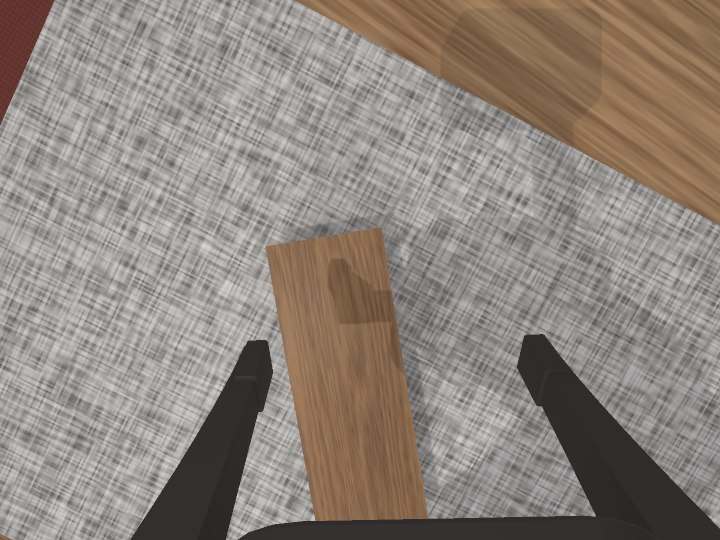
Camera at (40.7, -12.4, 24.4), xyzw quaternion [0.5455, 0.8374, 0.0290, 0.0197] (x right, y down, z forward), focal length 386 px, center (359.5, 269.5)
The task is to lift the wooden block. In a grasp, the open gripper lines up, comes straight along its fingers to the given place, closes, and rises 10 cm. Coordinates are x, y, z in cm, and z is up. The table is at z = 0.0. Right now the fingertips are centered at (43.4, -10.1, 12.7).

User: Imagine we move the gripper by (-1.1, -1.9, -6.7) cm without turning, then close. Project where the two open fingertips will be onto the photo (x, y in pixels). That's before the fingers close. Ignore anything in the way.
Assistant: (275, 278) and (435, 274)

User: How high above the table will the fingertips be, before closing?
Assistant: 5.9 cm

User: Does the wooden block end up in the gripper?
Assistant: No

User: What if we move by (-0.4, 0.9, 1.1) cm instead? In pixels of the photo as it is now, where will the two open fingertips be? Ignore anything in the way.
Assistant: (296, 369) and (570, 363)

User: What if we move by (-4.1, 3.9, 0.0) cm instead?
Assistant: (442, 286) and (694, 280)
